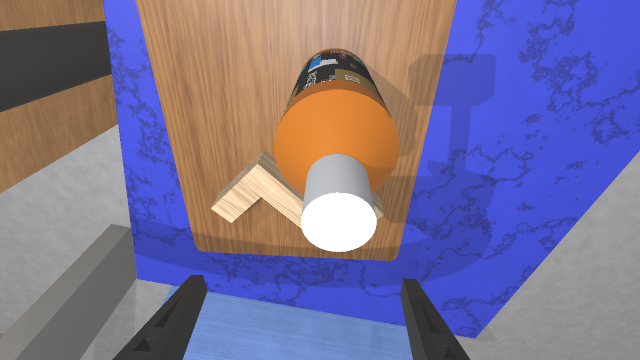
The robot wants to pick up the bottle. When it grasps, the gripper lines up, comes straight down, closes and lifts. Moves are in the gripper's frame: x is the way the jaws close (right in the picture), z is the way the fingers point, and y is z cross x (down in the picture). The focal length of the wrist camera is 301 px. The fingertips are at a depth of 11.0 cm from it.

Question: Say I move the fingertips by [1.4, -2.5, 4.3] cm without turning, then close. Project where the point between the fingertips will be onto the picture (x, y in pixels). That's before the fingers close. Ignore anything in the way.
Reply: [338, 169]

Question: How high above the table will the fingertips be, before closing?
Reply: 17.1 cm

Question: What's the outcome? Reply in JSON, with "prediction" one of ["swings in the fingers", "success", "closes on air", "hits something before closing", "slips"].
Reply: {"prediction": "success"}

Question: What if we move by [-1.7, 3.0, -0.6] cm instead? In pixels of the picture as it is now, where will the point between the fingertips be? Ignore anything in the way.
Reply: [261, 345]

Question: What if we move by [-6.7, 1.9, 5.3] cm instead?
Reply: [191, 227]

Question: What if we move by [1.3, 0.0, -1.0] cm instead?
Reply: [337, 309]
